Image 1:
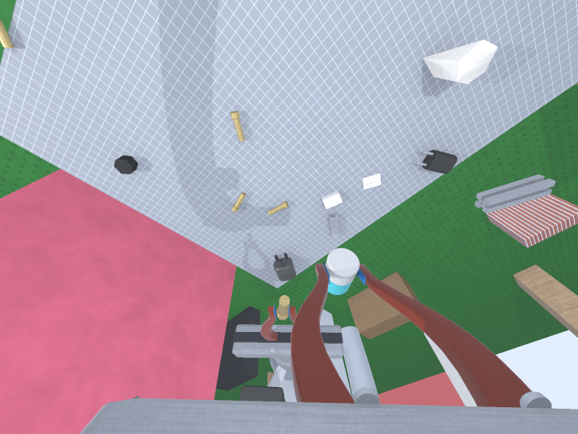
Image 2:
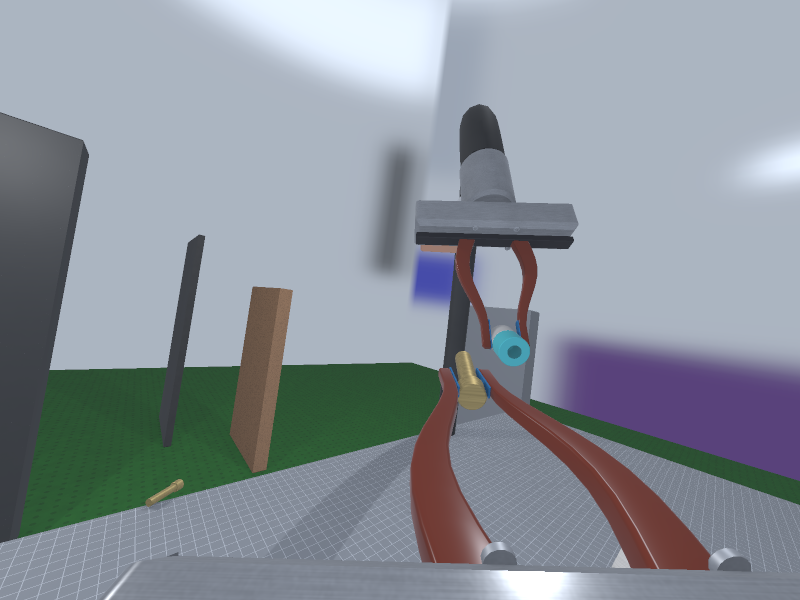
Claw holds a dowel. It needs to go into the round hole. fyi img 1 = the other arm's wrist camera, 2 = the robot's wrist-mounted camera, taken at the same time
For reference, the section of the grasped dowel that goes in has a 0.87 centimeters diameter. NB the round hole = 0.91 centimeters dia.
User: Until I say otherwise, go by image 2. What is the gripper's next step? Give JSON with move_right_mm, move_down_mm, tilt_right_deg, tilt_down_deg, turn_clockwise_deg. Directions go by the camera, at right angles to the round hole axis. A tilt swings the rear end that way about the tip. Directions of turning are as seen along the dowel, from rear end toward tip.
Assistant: {"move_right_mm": 37.4, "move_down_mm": 6.0, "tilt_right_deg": 4, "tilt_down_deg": -2, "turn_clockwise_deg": 0}
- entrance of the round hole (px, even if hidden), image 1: (335, 281)
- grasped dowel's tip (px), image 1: (284, 300)
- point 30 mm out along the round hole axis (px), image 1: (329, 296)
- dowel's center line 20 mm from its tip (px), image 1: (283, 307)
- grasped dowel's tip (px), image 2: (463, 358)
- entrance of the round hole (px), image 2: (514, 352)
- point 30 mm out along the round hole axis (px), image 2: (532, 371)
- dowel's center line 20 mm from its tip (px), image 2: (467, 375)
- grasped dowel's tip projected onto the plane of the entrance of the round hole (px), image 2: (456, 342)
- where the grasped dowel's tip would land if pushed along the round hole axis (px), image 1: (283, 287)

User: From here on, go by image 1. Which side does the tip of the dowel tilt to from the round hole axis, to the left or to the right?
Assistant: right

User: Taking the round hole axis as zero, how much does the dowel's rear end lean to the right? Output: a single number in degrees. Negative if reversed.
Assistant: -4
